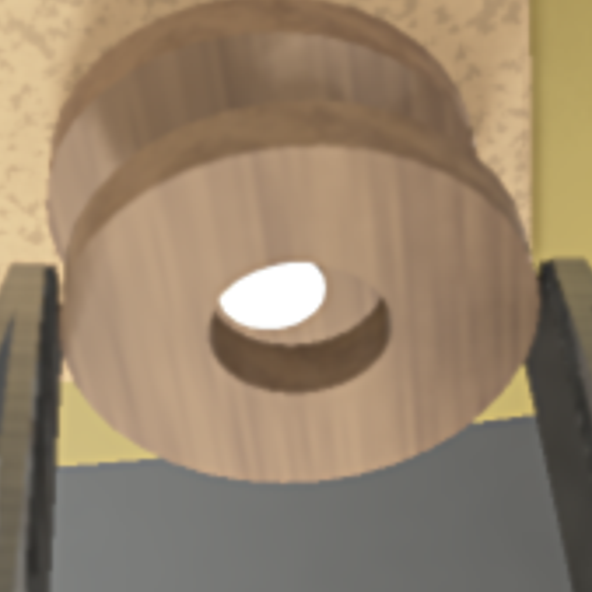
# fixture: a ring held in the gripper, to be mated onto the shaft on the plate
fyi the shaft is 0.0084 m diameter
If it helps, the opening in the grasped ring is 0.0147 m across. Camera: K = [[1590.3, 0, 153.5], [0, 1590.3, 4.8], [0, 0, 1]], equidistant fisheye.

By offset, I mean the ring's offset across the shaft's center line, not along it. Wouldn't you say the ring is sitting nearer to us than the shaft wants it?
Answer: Yes
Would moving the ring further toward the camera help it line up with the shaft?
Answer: No
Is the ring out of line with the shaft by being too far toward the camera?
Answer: Yes
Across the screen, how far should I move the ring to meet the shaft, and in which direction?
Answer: 2.1 mm to the left
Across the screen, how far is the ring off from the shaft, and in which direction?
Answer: 2.1 mm to the right
